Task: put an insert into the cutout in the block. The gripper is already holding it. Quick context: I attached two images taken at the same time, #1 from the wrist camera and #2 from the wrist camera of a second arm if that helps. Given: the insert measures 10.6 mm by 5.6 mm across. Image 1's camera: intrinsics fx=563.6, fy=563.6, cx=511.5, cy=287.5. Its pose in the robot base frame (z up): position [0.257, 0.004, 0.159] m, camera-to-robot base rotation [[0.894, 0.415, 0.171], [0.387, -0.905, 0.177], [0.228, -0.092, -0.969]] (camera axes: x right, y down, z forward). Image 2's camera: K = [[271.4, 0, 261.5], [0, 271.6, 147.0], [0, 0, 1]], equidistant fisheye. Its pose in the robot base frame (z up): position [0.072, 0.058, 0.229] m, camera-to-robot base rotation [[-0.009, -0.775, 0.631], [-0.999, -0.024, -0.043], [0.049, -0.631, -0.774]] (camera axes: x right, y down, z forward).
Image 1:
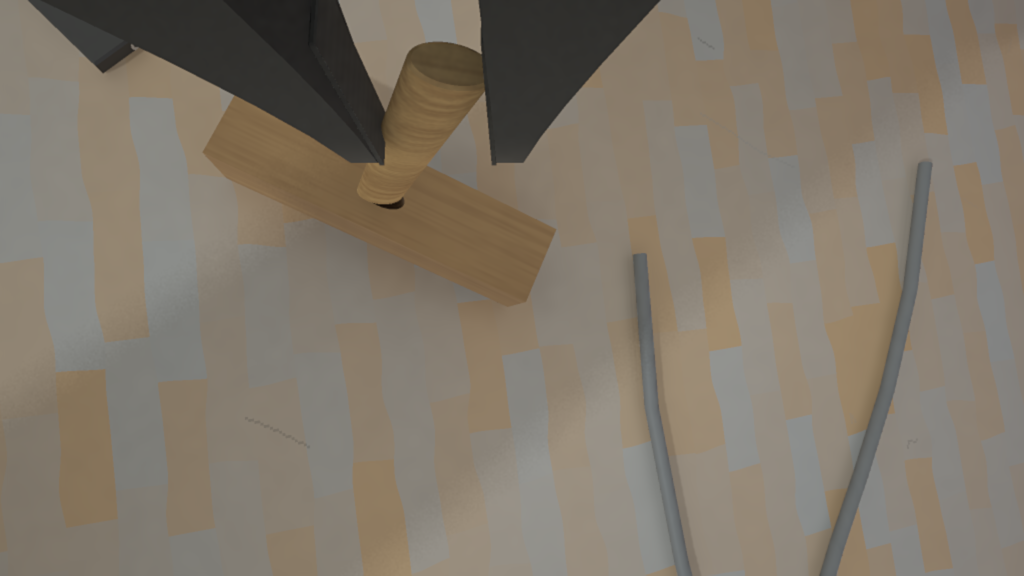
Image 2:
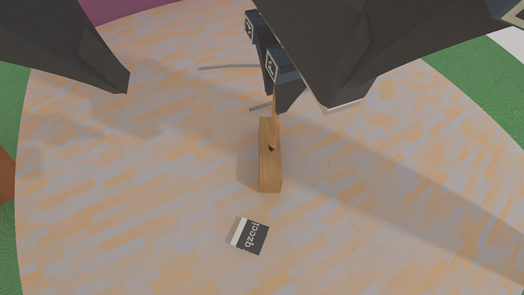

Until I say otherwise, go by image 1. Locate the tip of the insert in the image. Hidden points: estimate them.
(380, 192)
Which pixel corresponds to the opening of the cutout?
(383, 194)
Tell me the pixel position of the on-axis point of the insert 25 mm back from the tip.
(394, 166)
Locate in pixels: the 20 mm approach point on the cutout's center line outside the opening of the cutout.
(383, 170)
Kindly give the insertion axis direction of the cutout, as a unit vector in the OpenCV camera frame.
[-0.23, 0.09, 0.97]
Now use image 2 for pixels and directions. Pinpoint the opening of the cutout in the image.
(271, 147)
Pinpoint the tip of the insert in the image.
(272, 144)
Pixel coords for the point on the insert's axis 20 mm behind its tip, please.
(273, 129)
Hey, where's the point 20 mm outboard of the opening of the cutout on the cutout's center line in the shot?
(272, 133)
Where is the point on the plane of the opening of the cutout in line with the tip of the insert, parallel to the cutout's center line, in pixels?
(272, 147)
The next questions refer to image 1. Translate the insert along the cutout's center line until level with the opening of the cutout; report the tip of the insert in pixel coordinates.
(380, 196)
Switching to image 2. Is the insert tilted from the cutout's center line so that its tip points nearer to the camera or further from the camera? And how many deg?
7 degrees nearer
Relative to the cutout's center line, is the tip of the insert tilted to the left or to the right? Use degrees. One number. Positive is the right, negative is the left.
1
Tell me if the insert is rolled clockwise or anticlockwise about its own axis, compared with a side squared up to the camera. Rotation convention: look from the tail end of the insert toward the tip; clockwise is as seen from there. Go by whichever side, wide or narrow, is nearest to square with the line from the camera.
Anticlockwise
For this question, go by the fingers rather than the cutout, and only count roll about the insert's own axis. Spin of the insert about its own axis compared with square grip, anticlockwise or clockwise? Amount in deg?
1 degree clockwise
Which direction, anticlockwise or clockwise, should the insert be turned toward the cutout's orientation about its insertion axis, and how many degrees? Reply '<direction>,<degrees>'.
clockwise,23
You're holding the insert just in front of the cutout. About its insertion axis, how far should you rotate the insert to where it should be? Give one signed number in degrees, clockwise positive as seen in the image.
+23°
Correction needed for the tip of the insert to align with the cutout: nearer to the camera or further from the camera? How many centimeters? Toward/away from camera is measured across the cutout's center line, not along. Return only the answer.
0.0 cm
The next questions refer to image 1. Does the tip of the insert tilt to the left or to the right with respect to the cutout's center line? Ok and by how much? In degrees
6 degrees left
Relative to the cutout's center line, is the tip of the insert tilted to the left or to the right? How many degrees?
6 degrees left
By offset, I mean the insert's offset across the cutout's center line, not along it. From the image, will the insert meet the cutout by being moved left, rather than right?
No
